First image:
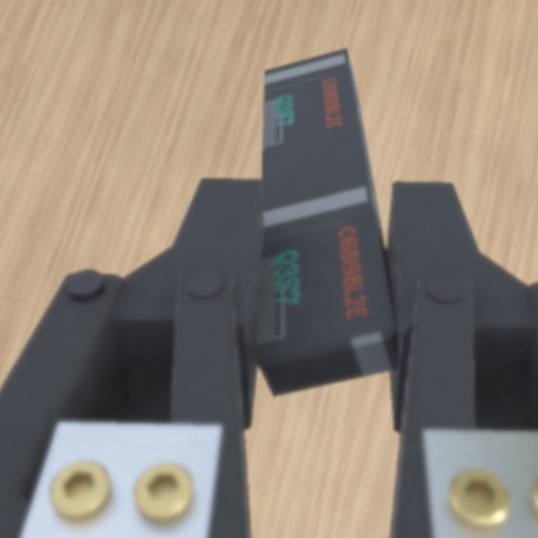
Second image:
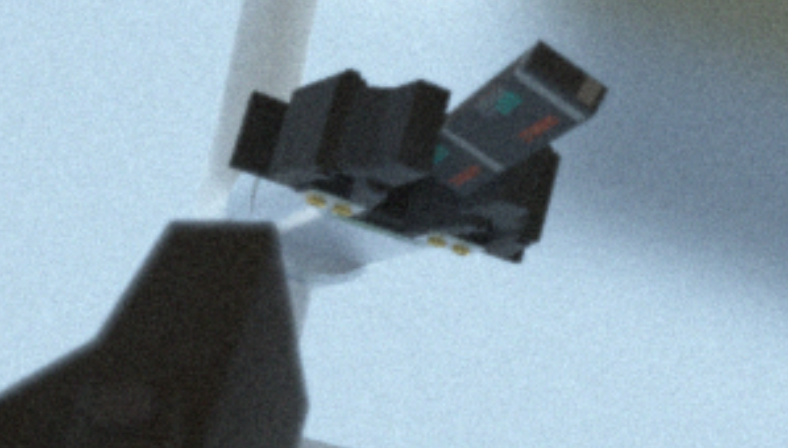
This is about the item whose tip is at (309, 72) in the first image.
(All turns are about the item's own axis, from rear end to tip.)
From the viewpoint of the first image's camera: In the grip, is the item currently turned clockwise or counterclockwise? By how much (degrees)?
counterclockwise, 16°

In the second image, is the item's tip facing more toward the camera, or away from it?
toward
